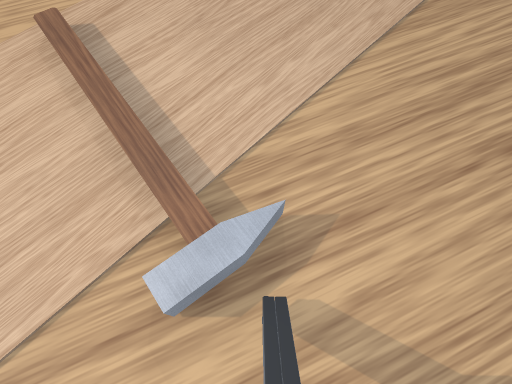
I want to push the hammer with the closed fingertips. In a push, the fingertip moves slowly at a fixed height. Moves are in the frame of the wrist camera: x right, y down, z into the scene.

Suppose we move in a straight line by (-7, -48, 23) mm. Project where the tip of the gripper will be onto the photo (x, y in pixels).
(259, 216)

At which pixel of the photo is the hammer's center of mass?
(193, 229)

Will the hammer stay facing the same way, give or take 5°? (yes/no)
no
